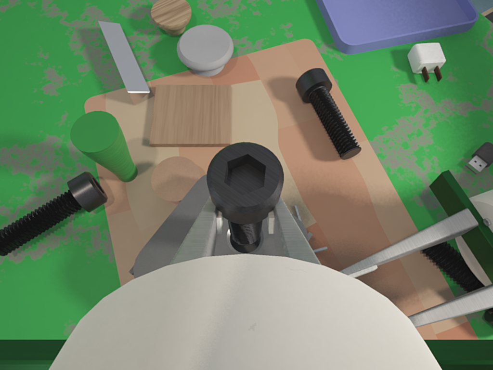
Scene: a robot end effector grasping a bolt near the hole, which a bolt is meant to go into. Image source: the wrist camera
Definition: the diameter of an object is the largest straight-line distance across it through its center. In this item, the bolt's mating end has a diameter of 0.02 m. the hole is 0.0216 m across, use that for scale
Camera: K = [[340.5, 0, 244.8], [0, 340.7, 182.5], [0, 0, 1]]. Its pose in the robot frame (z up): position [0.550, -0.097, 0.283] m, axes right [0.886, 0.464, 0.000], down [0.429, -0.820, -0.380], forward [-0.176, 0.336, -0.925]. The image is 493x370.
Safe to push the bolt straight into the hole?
Yes. It's lined up and straight, so guide it straight in.
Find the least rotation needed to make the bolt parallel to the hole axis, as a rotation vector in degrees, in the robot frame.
[0, 0, 0]
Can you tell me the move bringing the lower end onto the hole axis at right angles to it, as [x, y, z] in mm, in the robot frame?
[-0.2, 0.3, 0.0]
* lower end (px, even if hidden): x=245, y=230
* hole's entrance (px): x=245, y=237
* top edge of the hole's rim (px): x=245, y=222
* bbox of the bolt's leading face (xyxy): [231, 216, 259, 244]
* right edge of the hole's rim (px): x=260, y=237
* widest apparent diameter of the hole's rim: 31 px
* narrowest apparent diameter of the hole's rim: 31 px
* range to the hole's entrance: 23.8 cm
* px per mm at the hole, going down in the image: 1.4
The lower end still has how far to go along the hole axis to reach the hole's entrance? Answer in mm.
Can't tell exactly from nearly end-on: roughly 17 to 42 mm. A side view would settle it.
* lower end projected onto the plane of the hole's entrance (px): x=245, y=237
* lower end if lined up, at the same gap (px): x=245, y=229
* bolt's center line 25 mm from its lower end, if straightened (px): x=245, y=219
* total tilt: 0°
